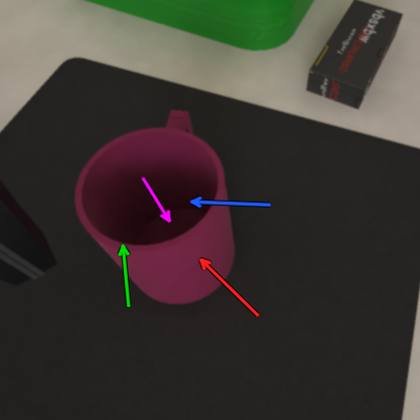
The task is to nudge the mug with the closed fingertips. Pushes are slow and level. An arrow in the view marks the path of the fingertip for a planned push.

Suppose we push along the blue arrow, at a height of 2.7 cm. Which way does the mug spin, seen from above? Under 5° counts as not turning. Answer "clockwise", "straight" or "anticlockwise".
anticlockwise
